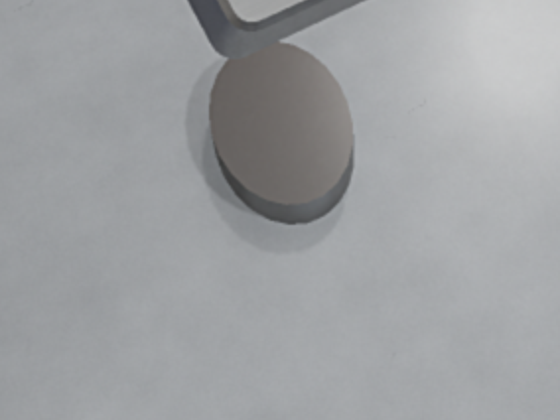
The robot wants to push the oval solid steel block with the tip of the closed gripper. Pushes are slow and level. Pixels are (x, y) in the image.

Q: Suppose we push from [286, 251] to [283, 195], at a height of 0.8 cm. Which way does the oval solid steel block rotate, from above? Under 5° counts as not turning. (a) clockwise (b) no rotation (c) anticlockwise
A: b

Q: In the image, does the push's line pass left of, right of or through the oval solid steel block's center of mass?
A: Through it

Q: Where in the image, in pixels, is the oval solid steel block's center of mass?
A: [281, 129]

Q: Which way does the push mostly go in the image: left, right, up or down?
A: up
